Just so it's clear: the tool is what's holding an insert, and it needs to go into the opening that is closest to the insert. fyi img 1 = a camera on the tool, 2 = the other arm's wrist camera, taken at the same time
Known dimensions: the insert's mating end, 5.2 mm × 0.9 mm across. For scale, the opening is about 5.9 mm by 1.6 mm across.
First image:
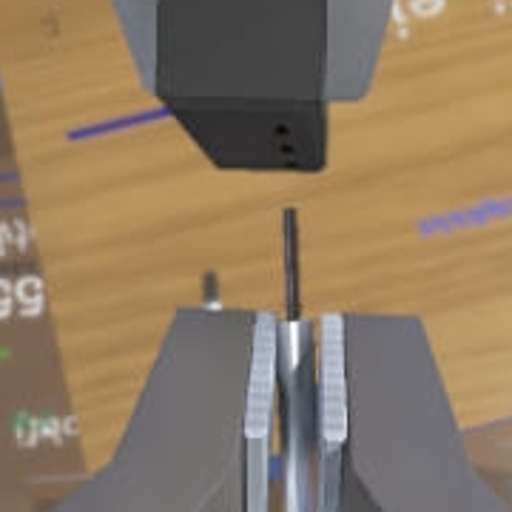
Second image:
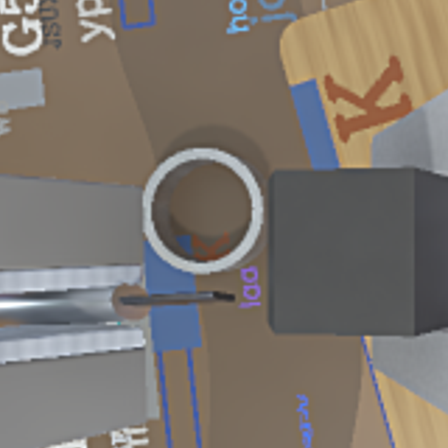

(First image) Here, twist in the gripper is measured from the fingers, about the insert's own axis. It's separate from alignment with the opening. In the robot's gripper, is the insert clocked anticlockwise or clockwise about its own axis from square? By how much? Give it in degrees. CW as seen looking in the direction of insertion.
Hard to tell from this view: somewhere between 6.0° anticlockwise and 34.0° anticlockwise. I'd look again from closer, or from another side.

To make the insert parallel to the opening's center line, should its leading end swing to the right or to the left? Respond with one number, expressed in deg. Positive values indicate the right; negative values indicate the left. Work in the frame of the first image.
+4.0

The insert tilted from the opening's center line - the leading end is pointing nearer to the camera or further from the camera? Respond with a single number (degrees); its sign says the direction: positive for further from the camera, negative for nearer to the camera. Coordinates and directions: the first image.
-4.9

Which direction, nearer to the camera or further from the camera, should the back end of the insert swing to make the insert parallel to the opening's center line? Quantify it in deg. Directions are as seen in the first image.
4.9° nearer

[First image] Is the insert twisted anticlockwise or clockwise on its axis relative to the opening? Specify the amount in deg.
Hard to tell from this view: probably between 12.0° clockwise and 16.0° anticlockwise. I'd look again from closer, or from another side.
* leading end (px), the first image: (290, 208)
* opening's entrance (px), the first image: (281, 130)
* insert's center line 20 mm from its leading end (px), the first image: (296, 387)
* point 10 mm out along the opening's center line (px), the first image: (278, 221)
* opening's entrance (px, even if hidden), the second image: (300, 285)
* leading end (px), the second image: (224, 296)
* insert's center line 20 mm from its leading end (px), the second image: (76, 305)
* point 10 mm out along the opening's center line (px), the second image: (217, 284)
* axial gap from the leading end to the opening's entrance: 8.6 mm
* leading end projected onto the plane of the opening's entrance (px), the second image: (296, 297)
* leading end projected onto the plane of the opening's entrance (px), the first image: (292, 129)

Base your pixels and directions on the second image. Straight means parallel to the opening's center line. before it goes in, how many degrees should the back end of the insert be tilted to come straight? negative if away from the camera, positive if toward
+5.3°

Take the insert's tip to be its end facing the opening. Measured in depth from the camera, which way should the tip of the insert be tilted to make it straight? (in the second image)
Away from the camera

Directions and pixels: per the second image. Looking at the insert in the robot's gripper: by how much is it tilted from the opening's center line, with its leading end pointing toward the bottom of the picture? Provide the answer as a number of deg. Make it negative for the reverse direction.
-3.5
